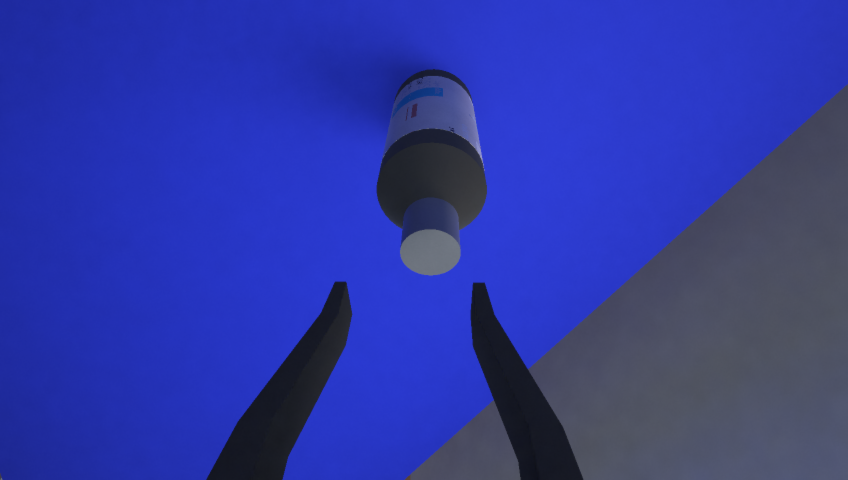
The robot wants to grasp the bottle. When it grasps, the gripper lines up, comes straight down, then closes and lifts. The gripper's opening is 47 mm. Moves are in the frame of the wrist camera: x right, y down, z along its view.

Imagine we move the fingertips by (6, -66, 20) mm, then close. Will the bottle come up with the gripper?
No

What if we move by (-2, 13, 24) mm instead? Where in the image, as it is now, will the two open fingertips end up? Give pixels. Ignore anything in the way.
(353, 321) and (460, 322)

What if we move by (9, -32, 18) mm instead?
(378, 219) and (488, 219)

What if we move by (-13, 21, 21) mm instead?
(329, 339) and (437, 340)
